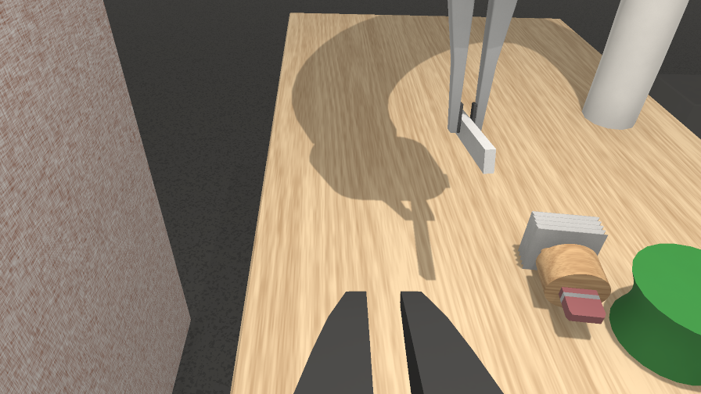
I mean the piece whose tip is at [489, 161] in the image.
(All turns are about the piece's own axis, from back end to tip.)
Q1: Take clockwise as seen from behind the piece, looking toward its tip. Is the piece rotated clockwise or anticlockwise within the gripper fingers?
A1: Clockwise
